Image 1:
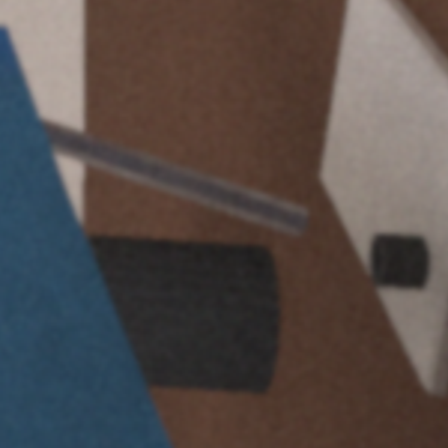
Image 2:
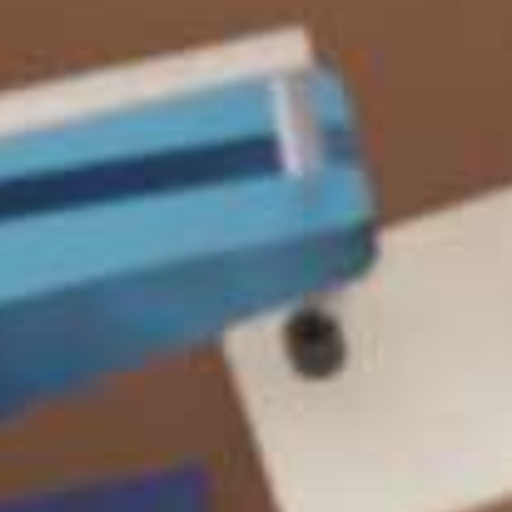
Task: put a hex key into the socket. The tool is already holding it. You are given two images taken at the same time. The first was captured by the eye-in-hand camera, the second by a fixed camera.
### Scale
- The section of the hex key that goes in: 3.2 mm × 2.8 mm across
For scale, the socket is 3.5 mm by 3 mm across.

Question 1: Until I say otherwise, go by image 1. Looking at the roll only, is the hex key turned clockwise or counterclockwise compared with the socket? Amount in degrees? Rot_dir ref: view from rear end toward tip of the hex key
Unclear from this view: probably between 12 degrees clockwise and 25 degrees counterclockwise. A closer look or another angle would help.

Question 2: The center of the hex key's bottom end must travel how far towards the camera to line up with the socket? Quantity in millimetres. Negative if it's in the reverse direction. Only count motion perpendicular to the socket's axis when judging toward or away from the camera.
1

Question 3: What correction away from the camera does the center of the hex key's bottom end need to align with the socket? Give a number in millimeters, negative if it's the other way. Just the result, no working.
-1

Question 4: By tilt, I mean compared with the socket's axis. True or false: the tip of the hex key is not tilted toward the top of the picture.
True

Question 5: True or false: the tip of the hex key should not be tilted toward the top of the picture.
False

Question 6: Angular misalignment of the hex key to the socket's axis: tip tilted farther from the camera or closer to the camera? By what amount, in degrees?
8 degrees farther

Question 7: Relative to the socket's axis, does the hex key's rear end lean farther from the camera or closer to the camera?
Closer
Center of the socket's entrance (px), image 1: (377, 259)
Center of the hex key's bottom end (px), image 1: (303, 223)
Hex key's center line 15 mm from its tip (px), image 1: (178, 180)
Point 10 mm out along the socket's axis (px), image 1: (286, 253)
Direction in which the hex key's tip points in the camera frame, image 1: [0.94, 0.33, 0.11]
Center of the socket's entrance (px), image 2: (311, 330)
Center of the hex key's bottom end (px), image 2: (331, 302)
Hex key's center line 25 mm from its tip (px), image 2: (317, 227)
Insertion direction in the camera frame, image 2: [0.07, 0.55, 0.83]
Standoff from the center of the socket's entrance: 8 mm
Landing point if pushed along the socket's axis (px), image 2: (342, 344)
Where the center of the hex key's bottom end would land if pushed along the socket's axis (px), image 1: (375, 228)

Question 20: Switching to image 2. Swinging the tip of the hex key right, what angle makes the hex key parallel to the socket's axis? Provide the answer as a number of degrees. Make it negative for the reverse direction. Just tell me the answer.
1

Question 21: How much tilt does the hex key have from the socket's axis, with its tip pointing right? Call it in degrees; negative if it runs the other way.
-1
